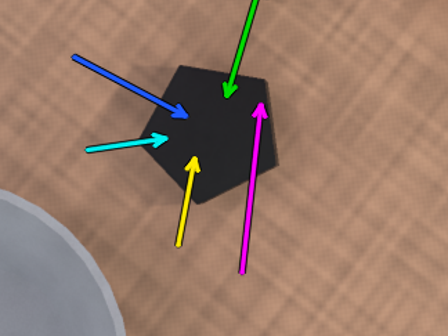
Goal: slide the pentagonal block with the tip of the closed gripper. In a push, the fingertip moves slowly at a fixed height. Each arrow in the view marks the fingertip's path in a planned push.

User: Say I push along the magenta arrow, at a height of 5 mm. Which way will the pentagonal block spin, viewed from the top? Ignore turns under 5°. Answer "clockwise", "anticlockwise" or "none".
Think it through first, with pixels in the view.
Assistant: The push goes from [242, 272] to [260, 105].
In the view, it goes mostly up.
The center of mass is at [213, 131].
The push's line passes right of the center of mass.
Pushing up, right of the center of mass, turns it counterclockwise.
Answer: anticlockwise
